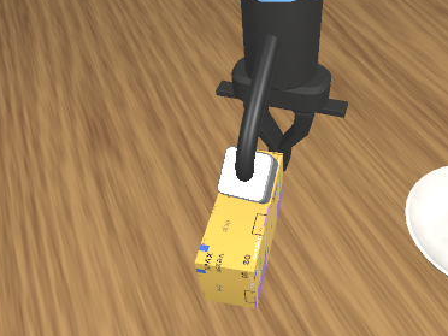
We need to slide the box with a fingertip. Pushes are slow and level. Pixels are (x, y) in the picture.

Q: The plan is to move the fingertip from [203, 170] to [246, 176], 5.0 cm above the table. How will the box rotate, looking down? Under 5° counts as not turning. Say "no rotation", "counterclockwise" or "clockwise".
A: clockwise
